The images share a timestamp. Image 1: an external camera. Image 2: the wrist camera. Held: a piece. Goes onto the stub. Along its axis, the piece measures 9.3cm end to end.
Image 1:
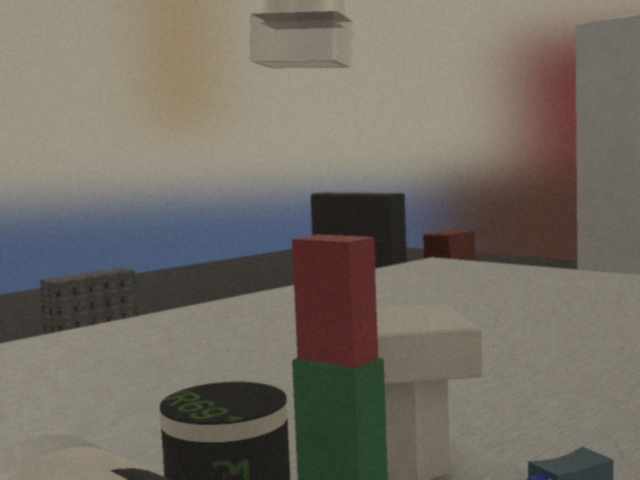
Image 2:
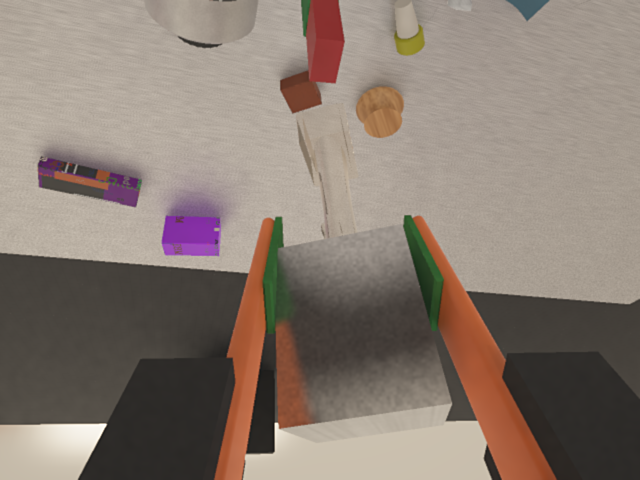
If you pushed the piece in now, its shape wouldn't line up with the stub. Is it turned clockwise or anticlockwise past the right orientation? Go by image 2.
It's turned anticlockwise past it.

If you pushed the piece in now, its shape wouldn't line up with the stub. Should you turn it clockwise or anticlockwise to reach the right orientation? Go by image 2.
Turn it clockwise.

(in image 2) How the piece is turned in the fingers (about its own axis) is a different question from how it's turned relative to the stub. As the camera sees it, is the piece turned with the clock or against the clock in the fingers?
against

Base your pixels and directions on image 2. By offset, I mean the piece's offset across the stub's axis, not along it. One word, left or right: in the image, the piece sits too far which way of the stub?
left

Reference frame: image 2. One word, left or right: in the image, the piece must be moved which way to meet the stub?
right

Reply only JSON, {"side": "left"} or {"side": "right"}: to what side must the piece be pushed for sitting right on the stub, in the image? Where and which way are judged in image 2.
{"side": "right"}

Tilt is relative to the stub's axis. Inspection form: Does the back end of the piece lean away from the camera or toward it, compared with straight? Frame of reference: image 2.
The back end leans 3° away from the camera.

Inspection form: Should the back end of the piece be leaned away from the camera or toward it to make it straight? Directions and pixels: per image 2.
The back end should be leaned 3° toward the camera.

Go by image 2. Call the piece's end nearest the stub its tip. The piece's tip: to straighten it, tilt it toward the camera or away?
Away, by 3°.

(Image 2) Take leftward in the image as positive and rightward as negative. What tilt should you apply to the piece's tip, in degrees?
-2°

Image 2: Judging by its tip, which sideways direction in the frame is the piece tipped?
Left

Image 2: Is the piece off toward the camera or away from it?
toward

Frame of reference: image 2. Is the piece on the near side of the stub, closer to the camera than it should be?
Yes
